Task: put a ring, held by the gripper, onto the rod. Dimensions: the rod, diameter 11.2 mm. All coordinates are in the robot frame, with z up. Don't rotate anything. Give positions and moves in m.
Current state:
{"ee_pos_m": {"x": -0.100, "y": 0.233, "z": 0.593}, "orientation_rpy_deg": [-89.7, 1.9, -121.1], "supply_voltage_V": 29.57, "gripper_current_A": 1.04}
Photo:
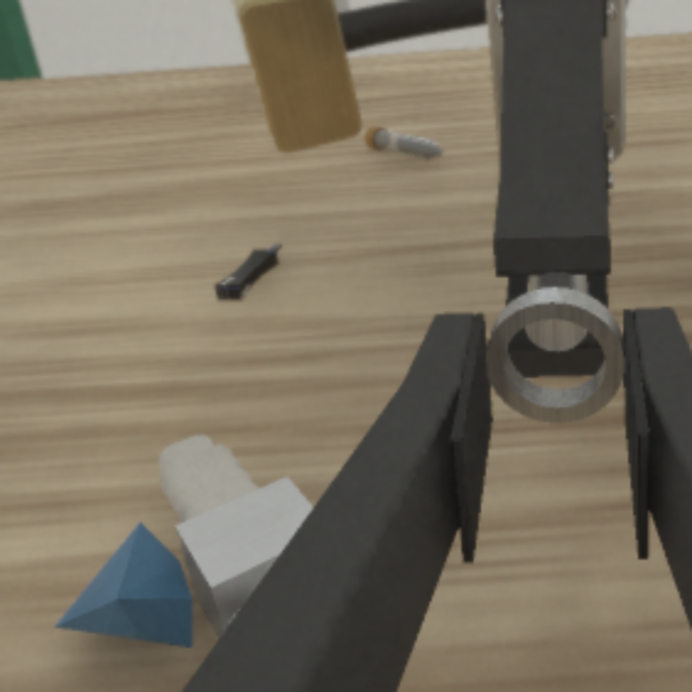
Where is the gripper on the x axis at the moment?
-0.100 m
